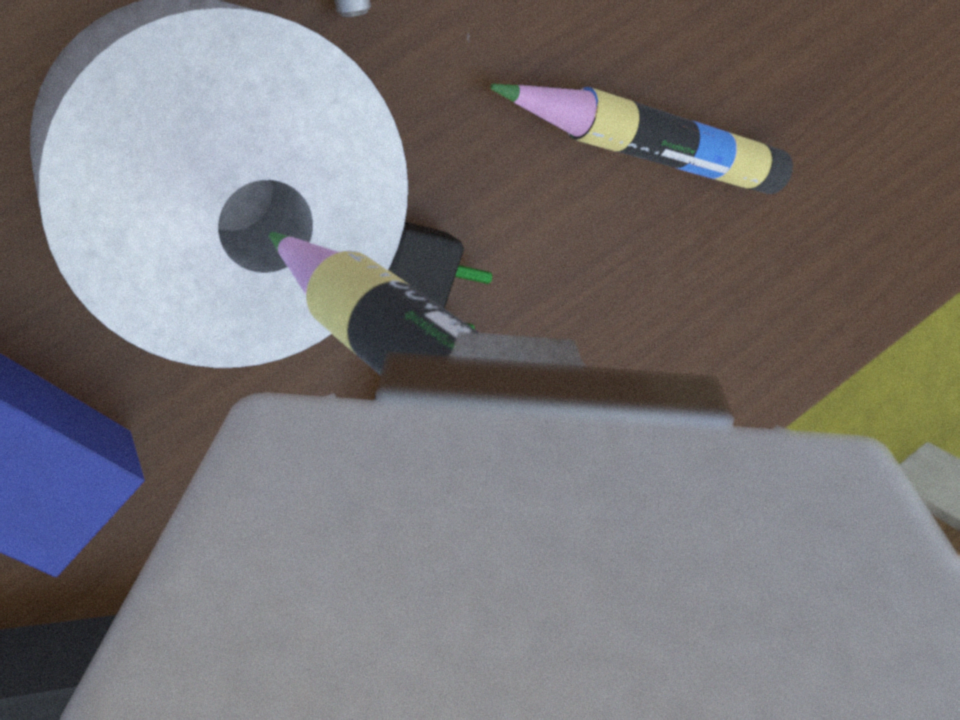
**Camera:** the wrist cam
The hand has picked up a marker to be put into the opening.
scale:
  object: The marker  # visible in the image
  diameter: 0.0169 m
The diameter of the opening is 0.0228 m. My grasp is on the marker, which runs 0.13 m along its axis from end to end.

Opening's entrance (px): (266, 227)
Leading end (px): (272, 235)
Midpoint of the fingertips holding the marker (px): (508, 419)
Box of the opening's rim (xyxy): [218, 179, 313, 272]
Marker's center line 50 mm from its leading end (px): (381, 318)
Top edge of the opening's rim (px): (261, 180)
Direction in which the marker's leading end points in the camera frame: [-0.59, -0.43, 0.68]
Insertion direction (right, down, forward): [-0.46, -0.40, 0.79]
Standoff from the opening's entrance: 5 mm
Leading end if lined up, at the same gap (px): (272, 233)
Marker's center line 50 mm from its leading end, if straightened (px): (342, 308)
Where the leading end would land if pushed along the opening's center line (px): (266, 229)
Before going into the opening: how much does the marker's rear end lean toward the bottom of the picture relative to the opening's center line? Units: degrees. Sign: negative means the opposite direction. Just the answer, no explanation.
4
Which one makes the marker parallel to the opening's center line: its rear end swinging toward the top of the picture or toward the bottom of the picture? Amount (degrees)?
Up, 4°
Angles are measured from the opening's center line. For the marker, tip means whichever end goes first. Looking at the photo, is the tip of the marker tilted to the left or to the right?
To the left.
